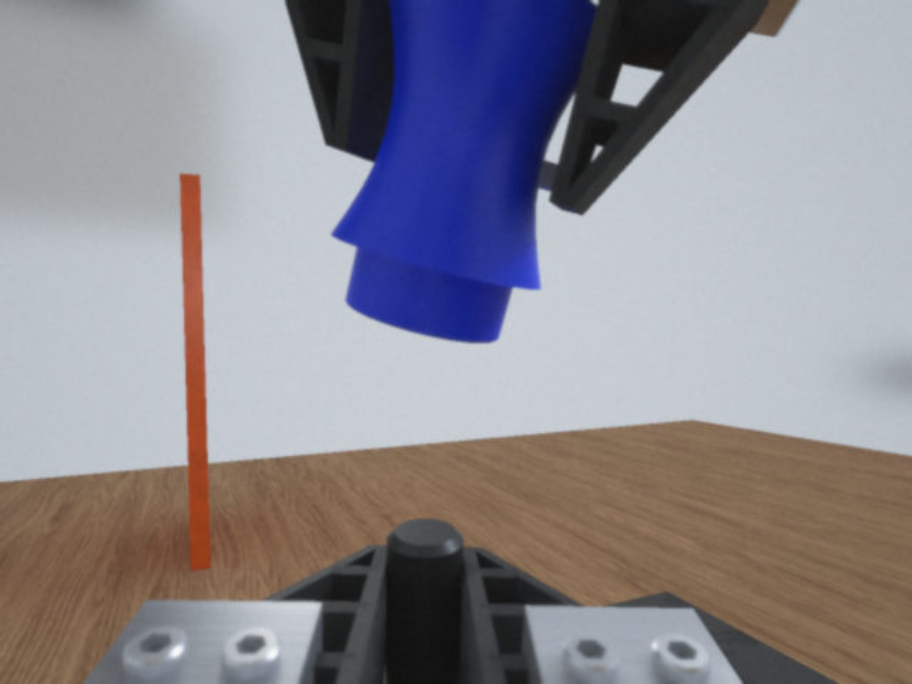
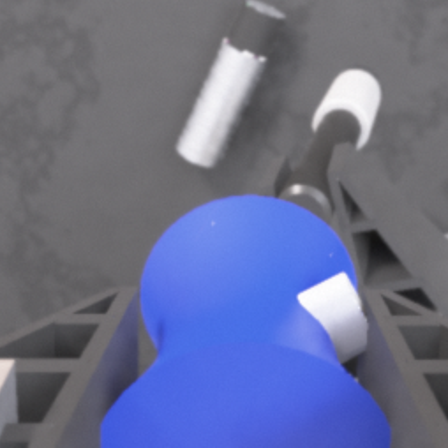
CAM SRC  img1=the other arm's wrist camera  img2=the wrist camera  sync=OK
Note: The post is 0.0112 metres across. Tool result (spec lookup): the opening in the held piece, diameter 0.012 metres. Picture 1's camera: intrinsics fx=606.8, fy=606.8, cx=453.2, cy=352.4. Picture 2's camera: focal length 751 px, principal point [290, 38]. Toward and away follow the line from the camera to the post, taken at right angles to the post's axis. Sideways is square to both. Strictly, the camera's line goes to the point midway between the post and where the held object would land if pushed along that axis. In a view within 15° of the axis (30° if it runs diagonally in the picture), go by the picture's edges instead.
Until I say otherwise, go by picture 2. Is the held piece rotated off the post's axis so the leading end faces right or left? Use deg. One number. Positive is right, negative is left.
-13
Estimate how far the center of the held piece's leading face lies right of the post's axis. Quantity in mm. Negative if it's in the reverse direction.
-4.0
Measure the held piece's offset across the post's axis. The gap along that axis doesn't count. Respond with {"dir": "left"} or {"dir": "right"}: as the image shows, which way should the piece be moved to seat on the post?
{"dir": "right"}
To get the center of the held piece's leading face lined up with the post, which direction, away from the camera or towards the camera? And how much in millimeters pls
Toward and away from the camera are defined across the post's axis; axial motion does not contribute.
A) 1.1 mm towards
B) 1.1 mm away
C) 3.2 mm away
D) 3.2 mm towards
C
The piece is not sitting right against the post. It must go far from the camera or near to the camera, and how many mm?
Far from the camera, by 3.2 mm.
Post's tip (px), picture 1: [425, 531]
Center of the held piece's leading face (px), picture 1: [422, 318]
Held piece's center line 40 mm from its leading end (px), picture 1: [495, 25]
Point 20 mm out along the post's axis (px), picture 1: [427, 395]
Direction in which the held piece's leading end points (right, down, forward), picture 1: [-0.25, 0.94, 0.22]
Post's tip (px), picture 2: [302, 214]
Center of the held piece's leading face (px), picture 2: [250, 266]
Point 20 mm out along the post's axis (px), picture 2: [279, 264]
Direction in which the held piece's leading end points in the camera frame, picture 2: [-0.04, -0.20, 0.98]
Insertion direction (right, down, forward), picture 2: [0.20, -0.18, 0.96]
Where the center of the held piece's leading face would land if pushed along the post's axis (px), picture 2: [289, 191]
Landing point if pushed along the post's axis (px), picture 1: [419, 516]
